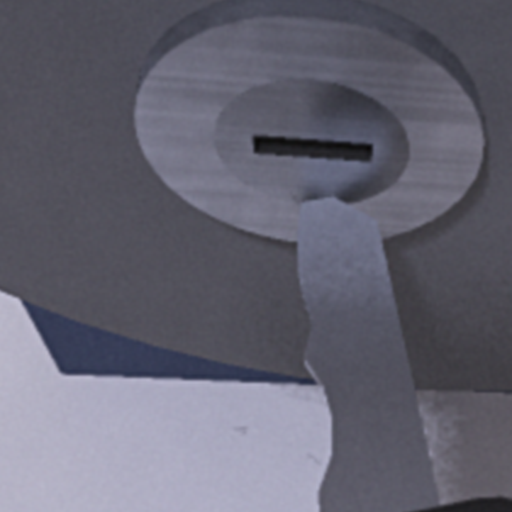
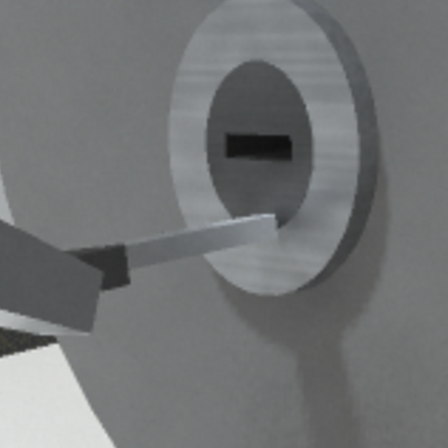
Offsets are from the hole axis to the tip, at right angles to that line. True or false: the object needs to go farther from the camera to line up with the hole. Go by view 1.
False
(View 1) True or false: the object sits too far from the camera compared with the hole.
True
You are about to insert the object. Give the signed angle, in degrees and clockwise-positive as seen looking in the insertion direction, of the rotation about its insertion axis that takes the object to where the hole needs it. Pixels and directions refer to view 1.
+8°
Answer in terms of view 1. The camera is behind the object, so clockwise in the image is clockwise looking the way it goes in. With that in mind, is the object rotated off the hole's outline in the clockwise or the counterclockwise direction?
It's rotated off in the counterclockwise direction.
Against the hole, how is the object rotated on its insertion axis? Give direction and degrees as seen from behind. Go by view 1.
Anticlockwise 8°
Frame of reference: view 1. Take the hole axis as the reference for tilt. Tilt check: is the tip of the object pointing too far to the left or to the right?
left
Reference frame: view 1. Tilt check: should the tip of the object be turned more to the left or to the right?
right
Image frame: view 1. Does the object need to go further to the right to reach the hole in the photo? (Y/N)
N
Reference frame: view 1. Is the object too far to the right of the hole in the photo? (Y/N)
Y
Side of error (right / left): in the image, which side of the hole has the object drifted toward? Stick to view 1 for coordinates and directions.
Right
